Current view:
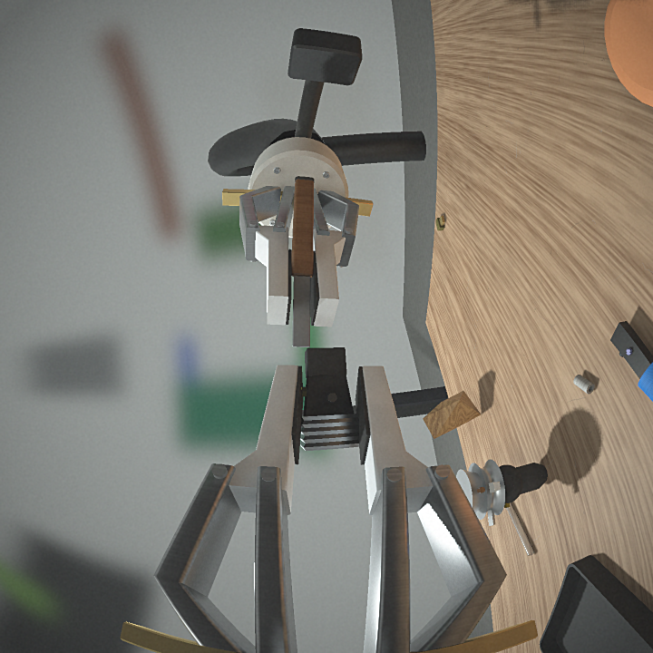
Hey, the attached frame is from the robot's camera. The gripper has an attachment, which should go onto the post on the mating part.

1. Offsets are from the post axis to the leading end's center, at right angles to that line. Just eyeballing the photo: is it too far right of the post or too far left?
It's too far right.

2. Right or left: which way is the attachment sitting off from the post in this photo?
right

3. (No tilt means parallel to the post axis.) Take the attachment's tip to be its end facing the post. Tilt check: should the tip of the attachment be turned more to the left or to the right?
right

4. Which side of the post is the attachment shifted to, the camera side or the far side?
The camera side, 8 mm.

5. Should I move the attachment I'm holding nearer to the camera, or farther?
I should move it farther.
